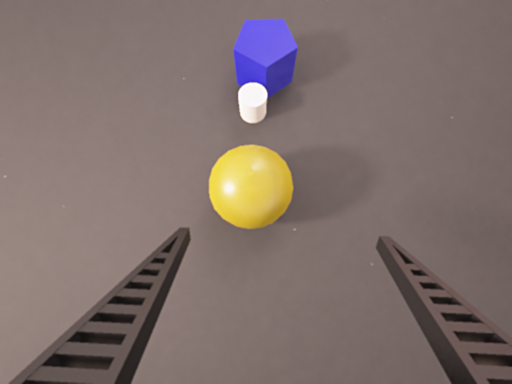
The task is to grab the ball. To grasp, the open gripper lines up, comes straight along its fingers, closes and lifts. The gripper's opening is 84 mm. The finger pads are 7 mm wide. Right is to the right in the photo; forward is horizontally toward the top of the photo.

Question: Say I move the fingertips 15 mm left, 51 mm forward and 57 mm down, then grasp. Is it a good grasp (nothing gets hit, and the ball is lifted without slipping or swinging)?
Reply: Yes
